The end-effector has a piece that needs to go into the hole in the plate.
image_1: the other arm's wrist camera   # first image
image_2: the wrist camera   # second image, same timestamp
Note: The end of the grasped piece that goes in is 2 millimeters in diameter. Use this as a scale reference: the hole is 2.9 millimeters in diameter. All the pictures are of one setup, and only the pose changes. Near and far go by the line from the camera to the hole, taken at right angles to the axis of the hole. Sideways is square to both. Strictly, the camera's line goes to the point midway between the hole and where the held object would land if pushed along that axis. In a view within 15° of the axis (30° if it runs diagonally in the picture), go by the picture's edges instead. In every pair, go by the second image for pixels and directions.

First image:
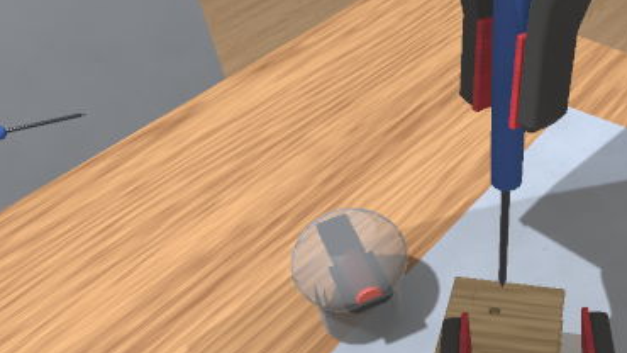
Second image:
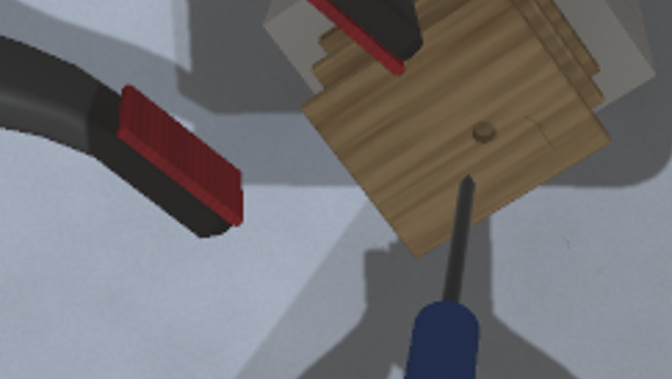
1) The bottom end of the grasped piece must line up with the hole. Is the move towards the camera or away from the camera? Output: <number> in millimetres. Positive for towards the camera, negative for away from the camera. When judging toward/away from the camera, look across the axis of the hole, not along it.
1.2
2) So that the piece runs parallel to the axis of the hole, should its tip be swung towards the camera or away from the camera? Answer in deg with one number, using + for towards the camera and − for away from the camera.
0
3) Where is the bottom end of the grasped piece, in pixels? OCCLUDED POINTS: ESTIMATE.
[468, 175]
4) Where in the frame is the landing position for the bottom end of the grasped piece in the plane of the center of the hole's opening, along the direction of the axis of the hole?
[469, 142]
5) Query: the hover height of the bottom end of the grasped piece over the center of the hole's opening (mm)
9.9 mm

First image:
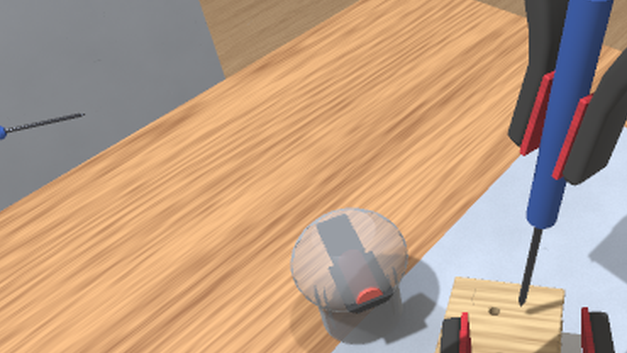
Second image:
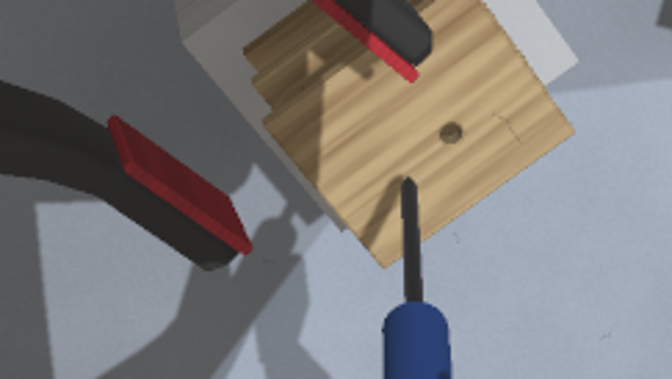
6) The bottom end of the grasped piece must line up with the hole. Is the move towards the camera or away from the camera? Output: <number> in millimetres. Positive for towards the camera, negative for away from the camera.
0.6
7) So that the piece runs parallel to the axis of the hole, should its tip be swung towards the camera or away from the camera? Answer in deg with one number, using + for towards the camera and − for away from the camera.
4
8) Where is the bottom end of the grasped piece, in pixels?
[408, 176]
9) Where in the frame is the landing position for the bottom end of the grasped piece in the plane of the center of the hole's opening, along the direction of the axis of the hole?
[402, 163]
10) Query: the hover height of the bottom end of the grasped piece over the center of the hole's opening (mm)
4.1 mm
